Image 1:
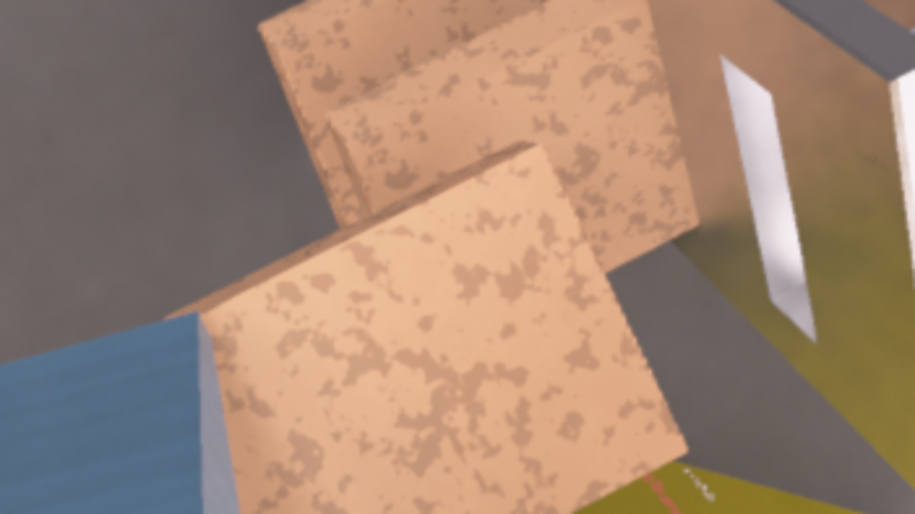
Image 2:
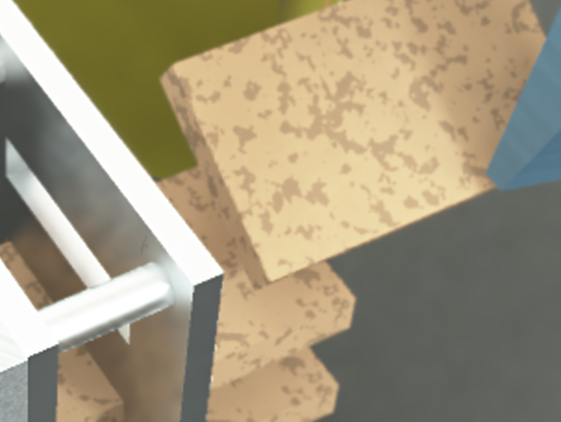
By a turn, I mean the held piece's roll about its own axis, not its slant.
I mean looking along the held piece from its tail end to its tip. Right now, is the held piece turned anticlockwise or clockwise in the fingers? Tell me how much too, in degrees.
anticlockwise, 30.9 deg
